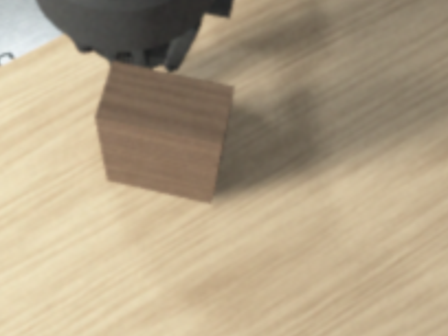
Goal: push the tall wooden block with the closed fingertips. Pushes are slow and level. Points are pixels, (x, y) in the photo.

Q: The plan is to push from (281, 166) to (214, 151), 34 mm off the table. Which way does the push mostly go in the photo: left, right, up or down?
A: left

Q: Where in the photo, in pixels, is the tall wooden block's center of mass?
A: (165, 137)

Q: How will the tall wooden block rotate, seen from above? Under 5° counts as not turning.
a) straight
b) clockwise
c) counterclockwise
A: a
